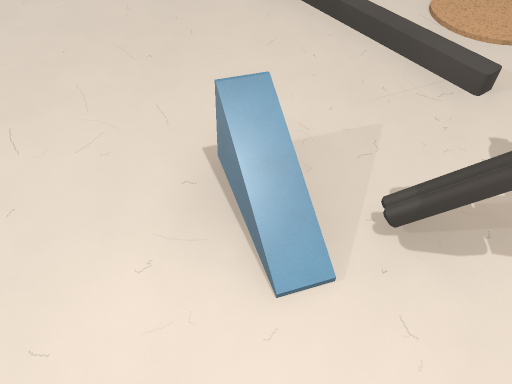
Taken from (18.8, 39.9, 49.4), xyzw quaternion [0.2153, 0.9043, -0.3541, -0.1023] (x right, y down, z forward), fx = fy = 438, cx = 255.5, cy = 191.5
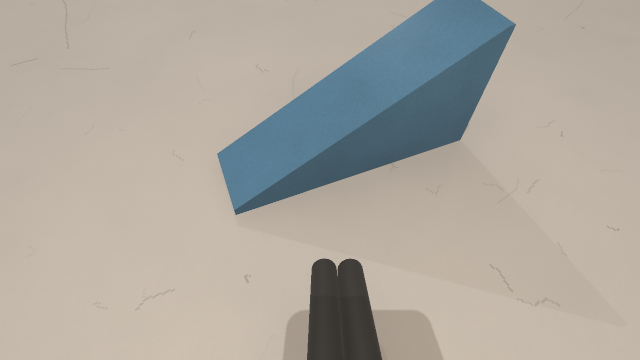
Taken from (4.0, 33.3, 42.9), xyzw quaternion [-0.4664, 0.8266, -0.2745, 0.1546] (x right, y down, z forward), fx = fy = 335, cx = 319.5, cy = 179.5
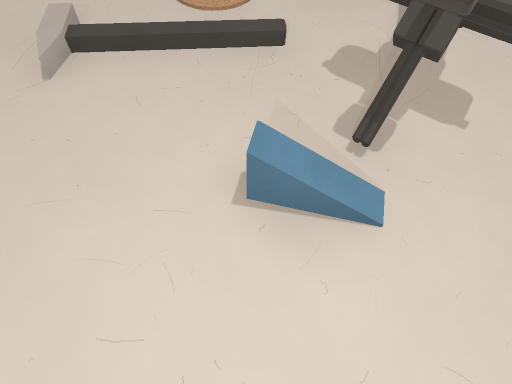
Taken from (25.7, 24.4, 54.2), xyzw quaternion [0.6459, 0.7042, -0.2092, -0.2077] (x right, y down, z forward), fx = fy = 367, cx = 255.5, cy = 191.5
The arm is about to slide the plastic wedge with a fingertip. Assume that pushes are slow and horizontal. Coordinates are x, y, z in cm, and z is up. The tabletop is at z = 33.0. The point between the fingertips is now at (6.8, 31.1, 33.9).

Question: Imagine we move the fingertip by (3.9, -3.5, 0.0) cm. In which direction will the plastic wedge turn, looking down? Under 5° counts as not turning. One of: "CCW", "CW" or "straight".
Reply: CW

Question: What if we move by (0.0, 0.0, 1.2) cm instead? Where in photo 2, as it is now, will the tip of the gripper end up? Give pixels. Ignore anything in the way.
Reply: (338, 257)
